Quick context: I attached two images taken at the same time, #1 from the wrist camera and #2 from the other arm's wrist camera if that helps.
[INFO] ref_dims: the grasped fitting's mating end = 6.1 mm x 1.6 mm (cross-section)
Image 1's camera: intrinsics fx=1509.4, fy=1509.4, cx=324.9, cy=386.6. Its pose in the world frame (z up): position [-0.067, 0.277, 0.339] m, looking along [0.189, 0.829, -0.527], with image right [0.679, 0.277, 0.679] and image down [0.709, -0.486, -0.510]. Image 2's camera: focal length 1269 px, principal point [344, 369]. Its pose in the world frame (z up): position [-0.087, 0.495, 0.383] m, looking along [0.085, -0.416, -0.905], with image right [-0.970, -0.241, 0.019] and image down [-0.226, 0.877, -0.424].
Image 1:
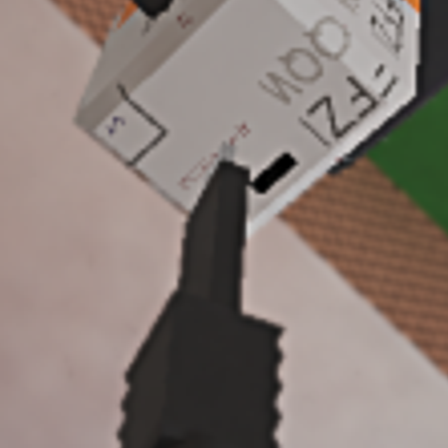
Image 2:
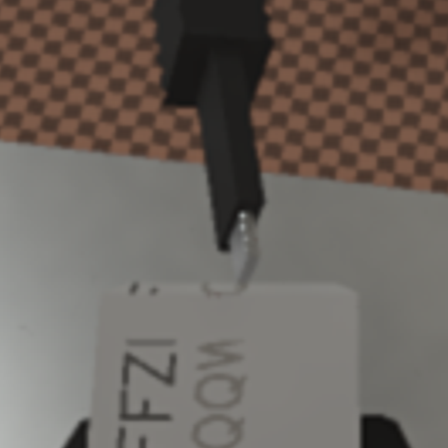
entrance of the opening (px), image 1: [273, 173]
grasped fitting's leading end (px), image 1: [219, 161]
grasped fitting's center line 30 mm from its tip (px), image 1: [202, 356]
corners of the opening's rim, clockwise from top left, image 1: [247, 184], [286, 150], [300, 162], [261, 196]
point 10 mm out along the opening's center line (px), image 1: [264, 217]
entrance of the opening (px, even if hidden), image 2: [173, 347]
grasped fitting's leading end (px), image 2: [247, 270]
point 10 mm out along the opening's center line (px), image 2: [178, 268]
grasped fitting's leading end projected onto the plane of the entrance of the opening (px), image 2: [245, 342]
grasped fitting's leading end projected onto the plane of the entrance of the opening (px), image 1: [229, 122]
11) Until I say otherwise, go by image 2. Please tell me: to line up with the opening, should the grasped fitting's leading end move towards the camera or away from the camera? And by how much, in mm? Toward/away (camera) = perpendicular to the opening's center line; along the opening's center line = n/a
away, 2.2 mm
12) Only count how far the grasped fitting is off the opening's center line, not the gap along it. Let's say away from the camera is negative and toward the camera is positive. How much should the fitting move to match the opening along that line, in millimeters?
-2.2 mm
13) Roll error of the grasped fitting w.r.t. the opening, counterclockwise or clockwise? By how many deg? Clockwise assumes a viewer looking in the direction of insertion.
counterclockwise, 18°
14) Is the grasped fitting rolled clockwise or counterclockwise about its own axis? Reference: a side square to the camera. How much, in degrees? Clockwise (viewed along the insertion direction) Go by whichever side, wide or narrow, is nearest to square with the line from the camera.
Unclear from this view: somewhere between 15° counterclockwise and 45° counterclockwise. A closer look or another angle would help.
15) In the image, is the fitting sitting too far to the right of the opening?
Yes
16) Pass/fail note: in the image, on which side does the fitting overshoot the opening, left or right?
Right
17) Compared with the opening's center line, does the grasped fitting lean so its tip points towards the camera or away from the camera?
towards
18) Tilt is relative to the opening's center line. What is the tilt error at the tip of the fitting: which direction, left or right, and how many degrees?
Right, 9°
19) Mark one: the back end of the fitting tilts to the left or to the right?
left
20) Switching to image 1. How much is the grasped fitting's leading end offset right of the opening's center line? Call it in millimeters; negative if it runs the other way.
-6.4
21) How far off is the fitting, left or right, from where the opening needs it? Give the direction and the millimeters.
6.4 mm left
